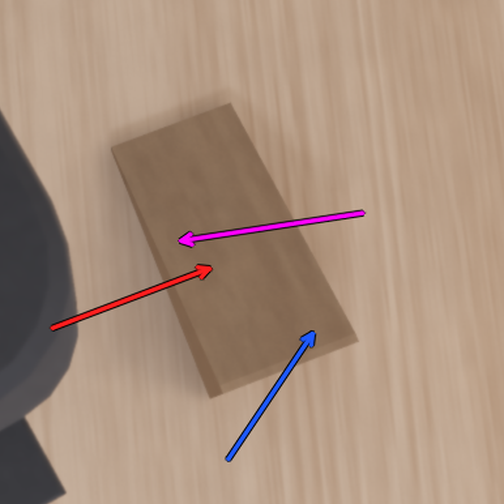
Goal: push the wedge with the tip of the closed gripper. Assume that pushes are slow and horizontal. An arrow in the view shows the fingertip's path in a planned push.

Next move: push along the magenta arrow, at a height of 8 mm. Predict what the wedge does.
It slides, and turns counterclockwise by about 45° (seen from above).

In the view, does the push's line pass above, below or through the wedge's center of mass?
Above it

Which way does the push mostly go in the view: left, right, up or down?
left

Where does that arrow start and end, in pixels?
From (362, 213) to (181, 240)
